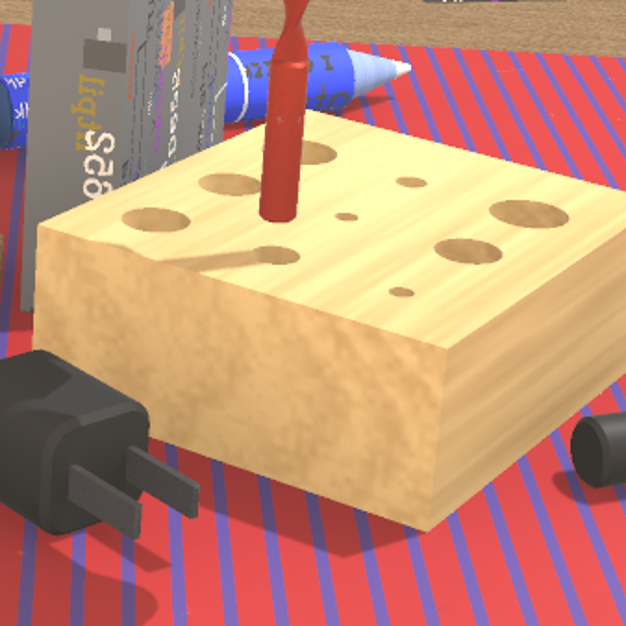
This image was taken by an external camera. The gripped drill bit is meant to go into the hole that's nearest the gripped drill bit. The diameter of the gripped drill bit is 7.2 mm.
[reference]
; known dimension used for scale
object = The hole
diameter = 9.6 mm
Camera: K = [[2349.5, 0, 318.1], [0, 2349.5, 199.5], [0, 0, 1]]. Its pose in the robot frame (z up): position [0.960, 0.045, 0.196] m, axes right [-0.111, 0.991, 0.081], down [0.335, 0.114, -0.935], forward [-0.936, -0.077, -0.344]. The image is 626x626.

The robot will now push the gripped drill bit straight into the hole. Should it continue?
Yes. It's lined up and straight, so guide it straight in.
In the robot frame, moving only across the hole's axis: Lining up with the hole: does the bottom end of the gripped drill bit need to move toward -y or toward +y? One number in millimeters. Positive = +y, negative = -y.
+0.2
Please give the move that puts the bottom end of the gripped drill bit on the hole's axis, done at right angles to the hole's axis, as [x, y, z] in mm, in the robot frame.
[0.0, 0.2, 0.0]
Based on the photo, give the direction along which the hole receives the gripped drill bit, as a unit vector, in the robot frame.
[0.00, 0.00, -1.00]
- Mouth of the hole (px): (275, 255)
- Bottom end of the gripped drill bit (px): (277, 218)
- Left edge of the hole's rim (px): (249, 253)
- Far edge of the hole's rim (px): (275, 245)
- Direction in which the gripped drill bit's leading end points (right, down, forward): [-0.08, 0.94, 0.34]
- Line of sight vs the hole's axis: 68°
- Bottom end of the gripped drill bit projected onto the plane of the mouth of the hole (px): (274, 255)
